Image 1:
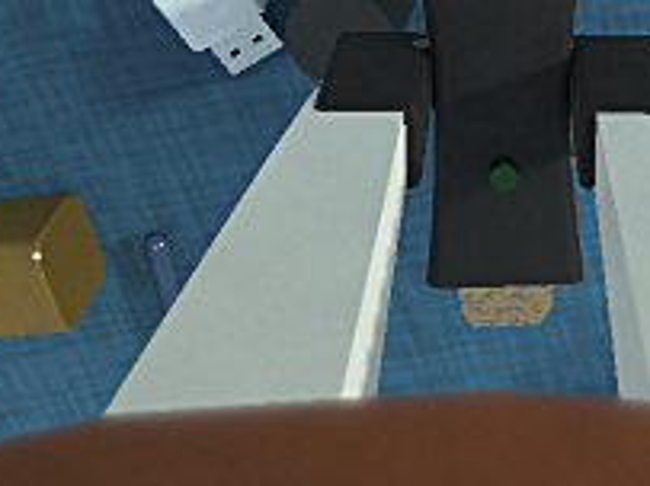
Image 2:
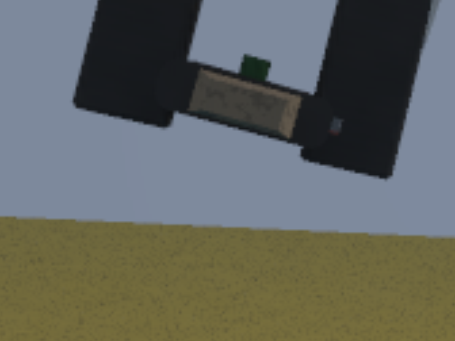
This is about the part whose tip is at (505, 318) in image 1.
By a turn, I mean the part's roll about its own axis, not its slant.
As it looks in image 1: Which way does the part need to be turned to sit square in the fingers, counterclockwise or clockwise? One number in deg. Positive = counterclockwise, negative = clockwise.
-2.3
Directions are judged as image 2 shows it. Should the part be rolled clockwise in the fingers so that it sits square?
No
